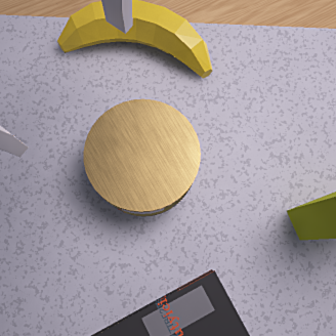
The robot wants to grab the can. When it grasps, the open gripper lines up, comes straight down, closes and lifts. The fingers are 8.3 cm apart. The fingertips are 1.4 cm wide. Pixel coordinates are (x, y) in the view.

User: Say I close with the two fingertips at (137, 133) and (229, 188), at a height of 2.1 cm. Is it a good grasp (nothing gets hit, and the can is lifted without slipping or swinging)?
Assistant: No.
